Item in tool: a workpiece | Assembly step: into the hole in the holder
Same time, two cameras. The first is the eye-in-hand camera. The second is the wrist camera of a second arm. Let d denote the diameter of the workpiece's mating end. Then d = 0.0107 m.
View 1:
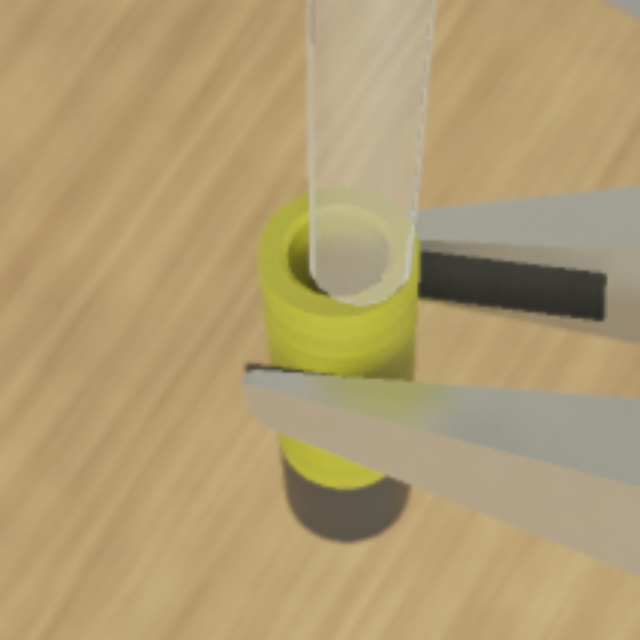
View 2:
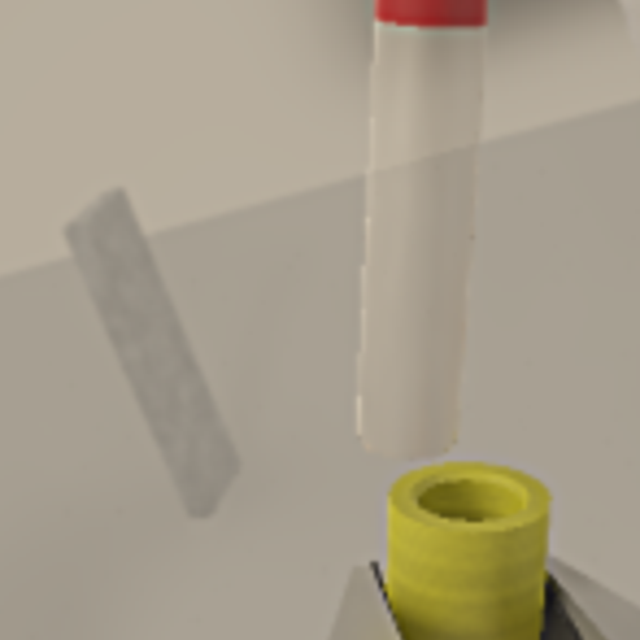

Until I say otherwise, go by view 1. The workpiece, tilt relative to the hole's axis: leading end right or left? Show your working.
Leading end at [360, 267]
30 mm back along its center line: [369, 61]
If it were straight, that would be at [355, 68]
The difference has a component of 13.4 px right
At about 11.34 px/mm, that's 13.4 / 11.34 = 1.2 mm
Its tail end leans asin(1.2 / 30) = 2° that way, so its leading end points left
Answer: Left

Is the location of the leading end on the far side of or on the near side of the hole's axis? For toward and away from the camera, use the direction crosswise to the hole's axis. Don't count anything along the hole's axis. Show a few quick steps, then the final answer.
View 1: leading end at [360, 267], hole at [338, 249]
View 2: leading end at [406, 440], hole at [470, 495]
Let g be the gap along the axis, d the offset away from view 1's camera, and s the offset to the right in view 1
s ≈ 2.3 mm
In view 1 it looks -1.9 mm out along the axis: 0.59 g + 0.8 d - 0.01 s = -1.9
In view 2 it looks 5.4 mm out along the axis: 0.9 g + 0.19 d - 0.38 s = 5.4
Solving: g = 8.8 mm, d = -8.9 mm
Answer: Near side

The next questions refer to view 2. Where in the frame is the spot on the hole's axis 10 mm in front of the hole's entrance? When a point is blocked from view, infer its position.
[474, 411]

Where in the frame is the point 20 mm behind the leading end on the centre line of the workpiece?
[418, 258]

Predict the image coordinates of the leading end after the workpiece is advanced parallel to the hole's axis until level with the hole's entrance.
[404, 516]

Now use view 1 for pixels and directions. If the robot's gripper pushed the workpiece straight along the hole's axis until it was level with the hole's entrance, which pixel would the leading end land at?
[361, 314]

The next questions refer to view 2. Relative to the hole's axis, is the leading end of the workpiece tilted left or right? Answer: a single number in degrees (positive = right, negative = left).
-2

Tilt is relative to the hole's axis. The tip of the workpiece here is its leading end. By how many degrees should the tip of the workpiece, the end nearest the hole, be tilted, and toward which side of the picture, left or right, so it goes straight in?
2° to the right

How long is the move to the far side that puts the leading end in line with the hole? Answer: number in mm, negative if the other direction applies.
+5.8

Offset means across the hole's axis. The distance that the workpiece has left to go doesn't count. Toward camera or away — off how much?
5.8 mm toward the camera.
